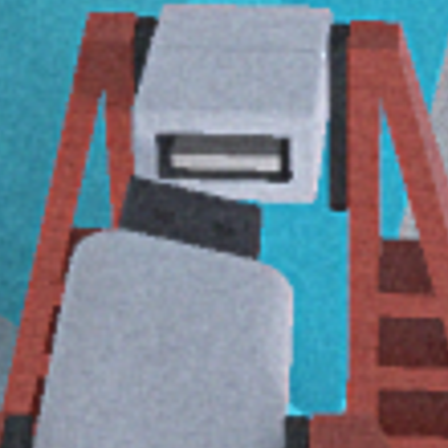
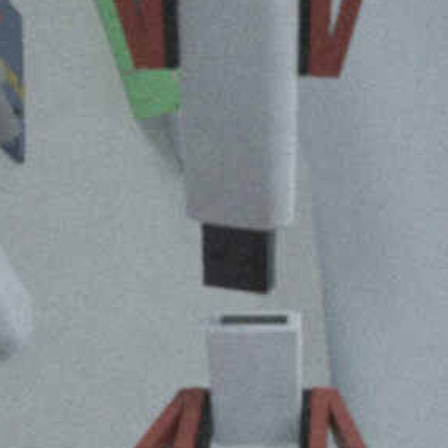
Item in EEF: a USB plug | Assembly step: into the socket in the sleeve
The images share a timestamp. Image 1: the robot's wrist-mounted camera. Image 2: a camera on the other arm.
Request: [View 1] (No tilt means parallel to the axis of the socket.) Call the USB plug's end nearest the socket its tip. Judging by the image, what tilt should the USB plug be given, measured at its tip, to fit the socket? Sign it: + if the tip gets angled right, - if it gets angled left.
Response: 2.9°
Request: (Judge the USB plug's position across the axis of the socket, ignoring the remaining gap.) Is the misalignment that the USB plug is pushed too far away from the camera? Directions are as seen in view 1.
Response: Yes
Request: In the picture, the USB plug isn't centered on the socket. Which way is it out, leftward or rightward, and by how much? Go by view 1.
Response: Leftward, 2 mm
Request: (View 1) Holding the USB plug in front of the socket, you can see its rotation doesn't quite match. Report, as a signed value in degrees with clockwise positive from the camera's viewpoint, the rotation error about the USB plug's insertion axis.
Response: +14.9 degrees
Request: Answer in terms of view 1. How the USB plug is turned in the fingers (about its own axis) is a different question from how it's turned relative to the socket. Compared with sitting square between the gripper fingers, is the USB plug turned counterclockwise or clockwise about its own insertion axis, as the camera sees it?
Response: Clockwise
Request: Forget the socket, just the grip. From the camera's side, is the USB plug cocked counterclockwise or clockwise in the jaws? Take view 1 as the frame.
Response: clockwise
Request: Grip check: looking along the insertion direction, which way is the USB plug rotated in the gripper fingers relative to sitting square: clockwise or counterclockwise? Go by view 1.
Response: Clockwise
